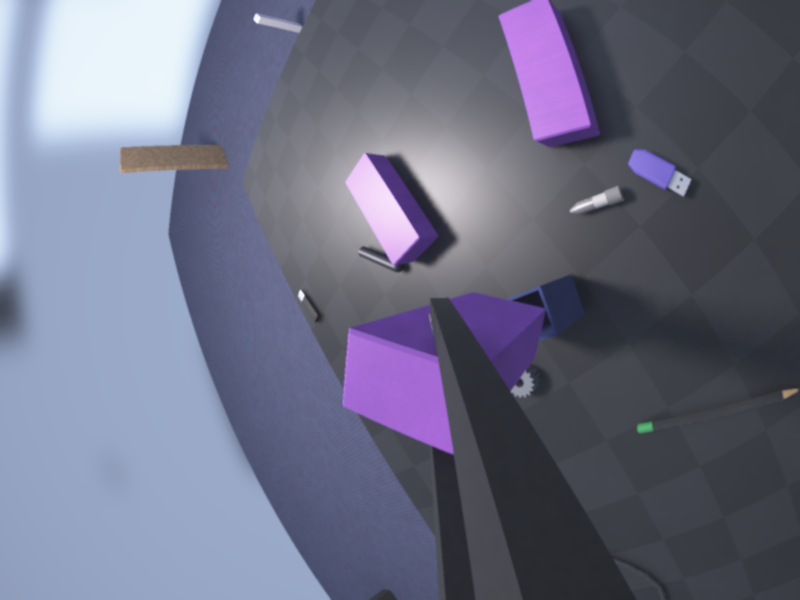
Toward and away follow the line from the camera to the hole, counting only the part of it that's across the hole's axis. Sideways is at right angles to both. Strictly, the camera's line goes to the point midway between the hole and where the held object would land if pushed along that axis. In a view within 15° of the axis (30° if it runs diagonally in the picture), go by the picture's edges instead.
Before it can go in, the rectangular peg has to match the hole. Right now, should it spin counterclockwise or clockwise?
counterclockwise
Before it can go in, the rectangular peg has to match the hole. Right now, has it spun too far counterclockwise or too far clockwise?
clockwise
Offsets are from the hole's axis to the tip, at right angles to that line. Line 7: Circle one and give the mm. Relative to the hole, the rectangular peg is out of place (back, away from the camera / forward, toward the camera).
Forward, toward the camera, 7.8 mm
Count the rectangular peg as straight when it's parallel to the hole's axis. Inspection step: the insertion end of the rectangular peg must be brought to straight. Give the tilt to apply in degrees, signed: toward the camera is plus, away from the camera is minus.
13°
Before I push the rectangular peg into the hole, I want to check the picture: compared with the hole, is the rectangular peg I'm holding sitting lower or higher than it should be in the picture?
higher
